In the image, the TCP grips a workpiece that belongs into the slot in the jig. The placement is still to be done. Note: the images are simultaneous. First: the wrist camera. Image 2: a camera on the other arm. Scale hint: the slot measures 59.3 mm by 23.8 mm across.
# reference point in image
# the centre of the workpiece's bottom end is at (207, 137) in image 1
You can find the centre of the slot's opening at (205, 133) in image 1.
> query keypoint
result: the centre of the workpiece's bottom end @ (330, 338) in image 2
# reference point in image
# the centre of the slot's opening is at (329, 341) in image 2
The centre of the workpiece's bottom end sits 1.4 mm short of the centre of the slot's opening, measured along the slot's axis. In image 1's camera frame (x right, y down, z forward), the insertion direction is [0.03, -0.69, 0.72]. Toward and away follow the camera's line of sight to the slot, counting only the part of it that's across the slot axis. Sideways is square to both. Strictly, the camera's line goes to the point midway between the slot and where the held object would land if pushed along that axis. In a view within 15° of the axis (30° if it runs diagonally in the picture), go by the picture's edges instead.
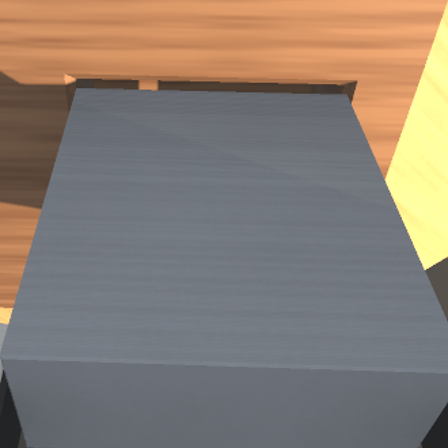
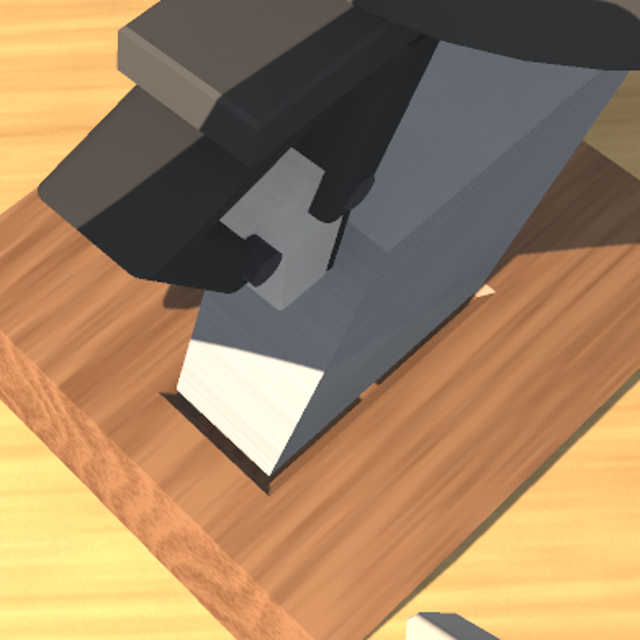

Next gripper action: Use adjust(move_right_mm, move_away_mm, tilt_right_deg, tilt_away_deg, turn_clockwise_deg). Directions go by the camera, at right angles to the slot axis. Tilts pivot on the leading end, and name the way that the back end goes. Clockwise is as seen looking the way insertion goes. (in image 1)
adjust(-0.3, -0.1, 0, 0, 0)
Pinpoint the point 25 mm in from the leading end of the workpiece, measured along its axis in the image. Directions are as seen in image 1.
(211, 203)
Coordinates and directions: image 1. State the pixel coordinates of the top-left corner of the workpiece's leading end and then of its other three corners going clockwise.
(76, 87), (346, 93), (323, 181), (84, 175)
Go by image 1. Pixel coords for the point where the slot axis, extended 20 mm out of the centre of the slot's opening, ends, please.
(208, 184)
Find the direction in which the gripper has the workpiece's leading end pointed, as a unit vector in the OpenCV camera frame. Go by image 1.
[0.03, -0.69, 0.72]
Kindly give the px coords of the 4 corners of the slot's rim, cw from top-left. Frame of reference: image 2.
(173, 392), (384, 215), (481, 291), (268, 482)
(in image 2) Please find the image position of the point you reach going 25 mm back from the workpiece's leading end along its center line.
(367, 266)
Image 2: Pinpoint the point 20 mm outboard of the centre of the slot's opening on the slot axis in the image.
(358, 285)
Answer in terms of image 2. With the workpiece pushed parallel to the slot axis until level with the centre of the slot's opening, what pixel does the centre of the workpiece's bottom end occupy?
(328, 342)
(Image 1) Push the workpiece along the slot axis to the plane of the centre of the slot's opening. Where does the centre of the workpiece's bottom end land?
(207, 133)
